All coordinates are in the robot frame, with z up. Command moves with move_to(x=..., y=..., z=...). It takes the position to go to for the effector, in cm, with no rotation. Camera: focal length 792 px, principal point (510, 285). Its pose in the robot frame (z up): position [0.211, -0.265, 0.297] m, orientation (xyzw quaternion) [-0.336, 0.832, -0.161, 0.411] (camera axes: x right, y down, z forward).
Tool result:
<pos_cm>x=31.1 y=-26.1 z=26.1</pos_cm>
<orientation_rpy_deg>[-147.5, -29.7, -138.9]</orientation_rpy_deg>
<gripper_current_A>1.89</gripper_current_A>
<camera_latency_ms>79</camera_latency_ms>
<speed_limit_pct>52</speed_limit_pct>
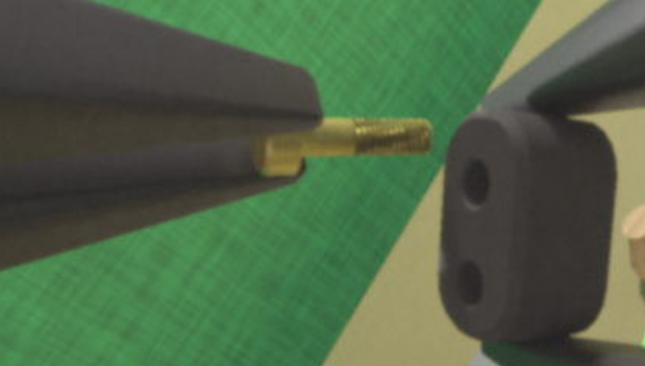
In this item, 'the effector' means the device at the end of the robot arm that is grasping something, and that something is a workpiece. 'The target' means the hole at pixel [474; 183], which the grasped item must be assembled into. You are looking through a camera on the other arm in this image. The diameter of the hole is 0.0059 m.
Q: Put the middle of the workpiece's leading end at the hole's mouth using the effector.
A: move_to(x=29.9, y=-26.1, z=25.7)
